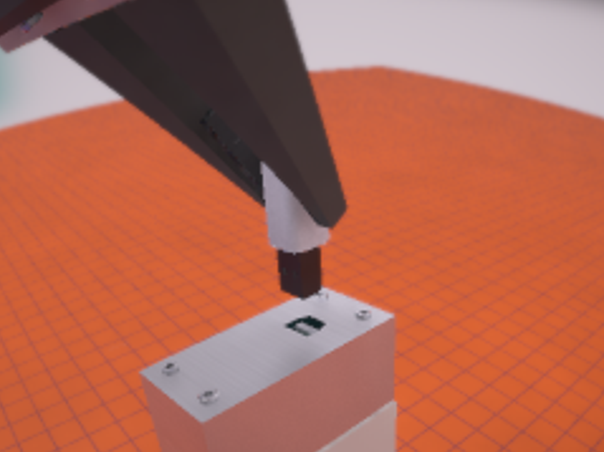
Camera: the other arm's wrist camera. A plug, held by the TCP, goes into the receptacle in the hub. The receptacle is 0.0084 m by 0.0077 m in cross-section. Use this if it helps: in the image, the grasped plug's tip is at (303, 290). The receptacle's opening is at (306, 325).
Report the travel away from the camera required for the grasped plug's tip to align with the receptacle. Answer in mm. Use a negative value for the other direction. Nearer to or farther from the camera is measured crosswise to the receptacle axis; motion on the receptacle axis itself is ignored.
-0.1
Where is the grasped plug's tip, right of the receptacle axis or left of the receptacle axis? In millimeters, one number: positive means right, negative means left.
-0.1
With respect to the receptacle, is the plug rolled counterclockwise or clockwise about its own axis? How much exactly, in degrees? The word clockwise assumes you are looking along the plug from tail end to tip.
Hard to tell from this view: probably between 19 degrees clockwise and 16 degrees counterclockwise. A closer look or another angle would help.
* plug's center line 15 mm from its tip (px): (298, 230)
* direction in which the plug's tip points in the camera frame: [0.06, 0.86, 0.51]
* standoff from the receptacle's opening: 9.3 mm
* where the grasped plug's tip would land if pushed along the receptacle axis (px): (306, 325)
